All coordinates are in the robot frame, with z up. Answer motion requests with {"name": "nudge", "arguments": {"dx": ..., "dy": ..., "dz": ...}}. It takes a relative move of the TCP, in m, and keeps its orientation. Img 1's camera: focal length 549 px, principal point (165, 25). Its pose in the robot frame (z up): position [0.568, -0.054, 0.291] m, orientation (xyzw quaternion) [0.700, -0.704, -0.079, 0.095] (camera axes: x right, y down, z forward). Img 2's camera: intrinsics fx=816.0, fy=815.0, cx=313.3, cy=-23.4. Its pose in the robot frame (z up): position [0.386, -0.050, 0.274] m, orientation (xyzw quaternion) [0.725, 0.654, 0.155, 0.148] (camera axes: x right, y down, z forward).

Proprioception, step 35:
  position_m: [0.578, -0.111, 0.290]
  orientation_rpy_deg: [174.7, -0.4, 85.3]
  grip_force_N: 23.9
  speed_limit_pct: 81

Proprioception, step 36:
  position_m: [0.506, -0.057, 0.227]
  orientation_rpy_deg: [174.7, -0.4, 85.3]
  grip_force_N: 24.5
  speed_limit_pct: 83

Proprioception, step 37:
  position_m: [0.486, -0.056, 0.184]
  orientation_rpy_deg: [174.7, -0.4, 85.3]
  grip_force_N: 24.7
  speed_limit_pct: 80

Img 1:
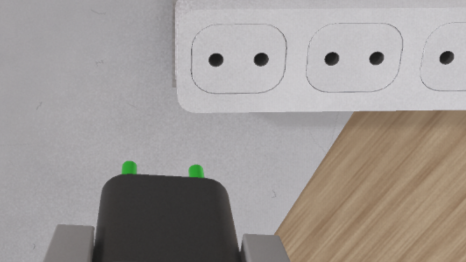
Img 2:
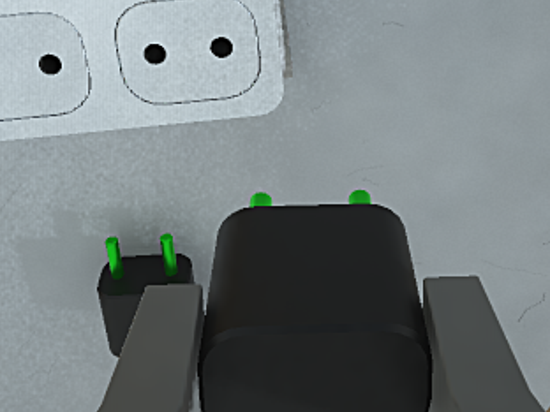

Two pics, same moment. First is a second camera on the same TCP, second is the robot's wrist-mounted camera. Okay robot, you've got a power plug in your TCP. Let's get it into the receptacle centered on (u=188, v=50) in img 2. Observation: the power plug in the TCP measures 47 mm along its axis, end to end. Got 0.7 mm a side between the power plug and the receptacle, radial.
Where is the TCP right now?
[0.486, -0.056, 0.184]
